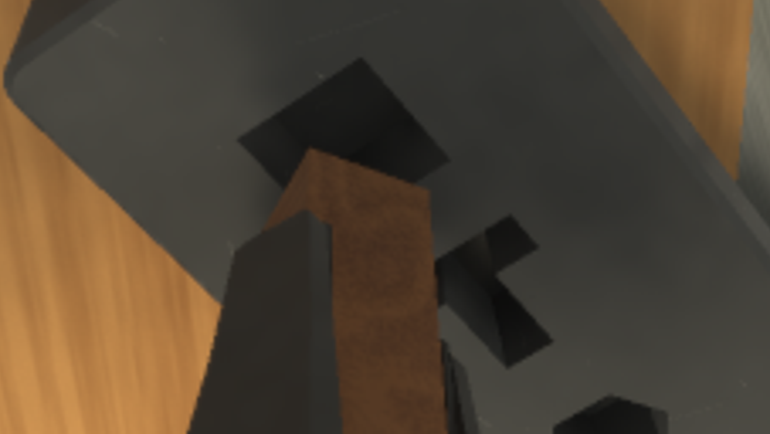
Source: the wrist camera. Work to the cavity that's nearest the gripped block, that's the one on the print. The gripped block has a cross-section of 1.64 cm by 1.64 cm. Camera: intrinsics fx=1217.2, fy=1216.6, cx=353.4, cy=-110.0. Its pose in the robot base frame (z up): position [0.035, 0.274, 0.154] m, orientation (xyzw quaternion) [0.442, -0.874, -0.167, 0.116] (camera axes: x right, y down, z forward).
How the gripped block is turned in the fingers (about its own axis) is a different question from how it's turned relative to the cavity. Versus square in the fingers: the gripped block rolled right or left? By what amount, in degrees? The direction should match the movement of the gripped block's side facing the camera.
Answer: 29° left

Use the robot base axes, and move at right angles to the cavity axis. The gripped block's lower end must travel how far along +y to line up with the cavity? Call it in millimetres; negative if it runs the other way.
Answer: -5.3

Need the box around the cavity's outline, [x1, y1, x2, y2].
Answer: [236, 56, 451, 237]

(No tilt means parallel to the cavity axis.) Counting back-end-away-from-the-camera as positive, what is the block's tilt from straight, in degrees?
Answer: 5 degrees

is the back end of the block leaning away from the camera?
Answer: yes

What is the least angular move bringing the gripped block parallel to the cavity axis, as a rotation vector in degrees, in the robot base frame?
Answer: [6, 2, 0]

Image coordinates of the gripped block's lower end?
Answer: (342, 213)

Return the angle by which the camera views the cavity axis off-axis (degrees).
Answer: 35

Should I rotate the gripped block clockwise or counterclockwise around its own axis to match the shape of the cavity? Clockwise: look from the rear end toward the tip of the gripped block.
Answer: Clockwise

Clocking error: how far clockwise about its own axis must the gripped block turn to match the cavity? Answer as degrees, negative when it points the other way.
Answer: 29

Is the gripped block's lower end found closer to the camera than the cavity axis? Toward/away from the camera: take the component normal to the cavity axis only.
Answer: No

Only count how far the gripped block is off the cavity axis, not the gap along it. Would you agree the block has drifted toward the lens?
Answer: No

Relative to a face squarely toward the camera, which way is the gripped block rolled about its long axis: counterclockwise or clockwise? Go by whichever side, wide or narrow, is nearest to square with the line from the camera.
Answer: Clockwise

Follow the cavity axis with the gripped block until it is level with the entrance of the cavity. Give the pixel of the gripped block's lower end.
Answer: (341, 204)

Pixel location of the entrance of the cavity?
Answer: (344, 150)

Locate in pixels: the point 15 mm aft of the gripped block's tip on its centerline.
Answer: (341, 304)

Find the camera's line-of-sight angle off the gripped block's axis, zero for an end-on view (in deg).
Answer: 43

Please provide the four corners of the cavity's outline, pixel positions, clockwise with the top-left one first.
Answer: (236, 139), (361, 56), (451, 160), (328, 237)

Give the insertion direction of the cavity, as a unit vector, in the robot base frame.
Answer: [0.00, 0.00, -1.00]

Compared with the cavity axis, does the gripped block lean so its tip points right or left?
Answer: Right

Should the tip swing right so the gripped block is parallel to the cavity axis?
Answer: No
